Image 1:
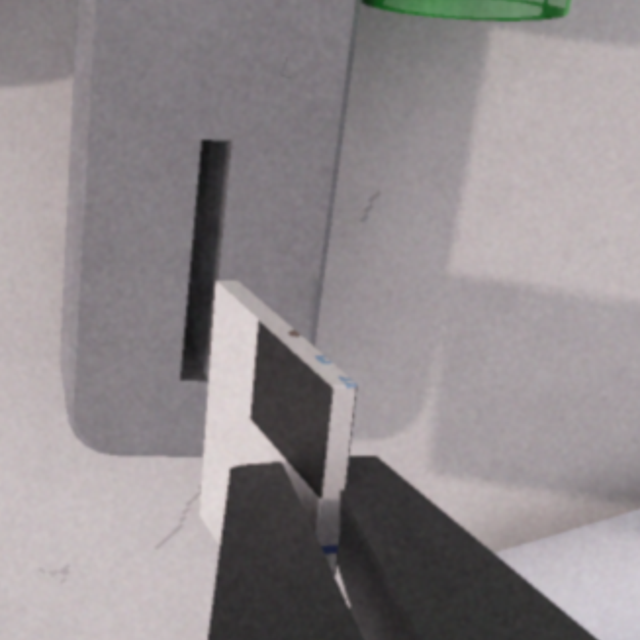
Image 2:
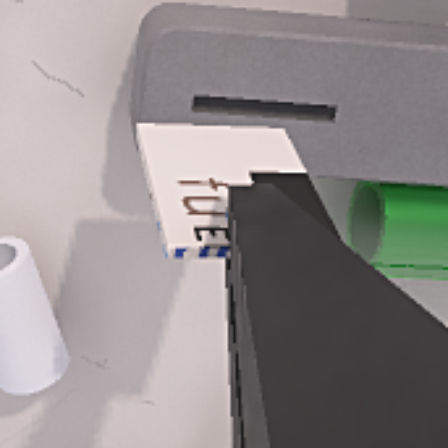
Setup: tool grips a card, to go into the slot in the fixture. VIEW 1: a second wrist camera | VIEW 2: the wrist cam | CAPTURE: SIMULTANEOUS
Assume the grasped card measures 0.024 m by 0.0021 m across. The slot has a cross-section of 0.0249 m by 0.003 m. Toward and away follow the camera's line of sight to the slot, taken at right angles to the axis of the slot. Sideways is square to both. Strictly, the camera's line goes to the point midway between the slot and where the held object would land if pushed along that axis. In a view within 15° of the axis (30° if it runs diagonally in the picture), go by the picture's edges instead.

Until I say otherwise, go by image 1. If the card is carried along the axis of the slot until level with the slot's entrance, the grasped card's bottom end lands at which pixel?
(203, 365)
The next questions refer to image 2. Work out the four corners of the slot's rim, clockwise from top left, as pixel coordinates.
(193, 95), (337, 106), (333, 122), (191, 111)
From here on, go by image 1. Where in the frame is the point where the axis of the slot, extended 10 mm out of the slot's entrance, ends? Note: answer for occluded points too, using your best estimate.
(220, 297)
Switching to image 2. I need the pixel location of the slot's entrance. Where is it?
(264, 109)
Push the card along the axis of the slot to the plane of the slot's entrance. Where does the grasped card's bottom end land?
(201, 108)
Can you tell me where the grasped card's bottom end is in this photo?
(209, 130)
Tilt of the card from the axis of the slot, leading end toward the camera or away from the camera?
Toward
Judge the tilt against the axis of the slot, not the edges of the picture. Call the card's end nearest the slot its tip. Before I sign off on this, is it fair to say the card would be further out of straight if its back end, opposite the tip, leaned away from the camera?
Yes
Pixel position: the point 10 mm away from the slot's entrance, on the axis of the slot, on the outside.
(276, 132)
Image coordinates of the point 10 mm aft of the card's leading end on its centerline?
(222, 163)
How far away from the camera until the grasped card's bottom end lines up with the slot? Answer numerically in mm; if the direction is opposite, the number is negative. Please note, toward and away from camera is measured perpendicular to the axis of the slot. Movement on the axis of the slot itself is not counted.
5.0
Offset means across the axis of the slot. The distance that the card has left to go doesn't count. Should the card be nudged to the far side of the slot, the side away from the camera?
Yes
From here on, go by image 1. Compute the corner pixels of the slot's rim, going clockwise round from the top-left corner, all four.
(201, 139), (232, 140), (208, 381), (179, 380)
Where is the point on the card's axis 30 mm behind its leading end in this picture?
(320, 523)
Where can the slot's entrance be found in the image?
(204, 265)
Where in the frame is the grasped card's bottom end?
(217, 400)
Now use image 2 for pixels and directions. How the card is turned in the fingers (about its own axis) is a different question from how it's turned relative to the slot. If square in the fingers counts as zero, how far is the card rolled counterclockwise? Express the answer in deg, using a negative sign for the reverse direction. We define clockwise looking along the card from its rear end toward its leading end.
-6
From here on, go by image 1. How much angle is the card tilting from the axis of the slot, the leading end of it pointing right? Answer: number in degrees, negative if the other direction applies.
-8
